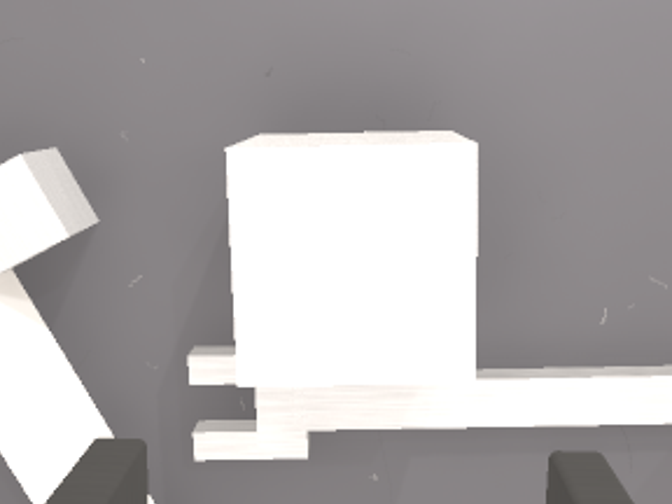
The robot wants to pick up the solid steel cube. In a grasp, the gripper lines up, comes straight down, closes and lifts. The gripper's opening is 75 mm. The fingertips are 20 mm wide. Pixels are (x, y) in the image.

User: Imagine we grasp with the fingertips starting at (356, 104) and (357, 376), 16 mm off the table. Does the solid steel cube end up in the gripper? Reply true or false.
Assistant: true
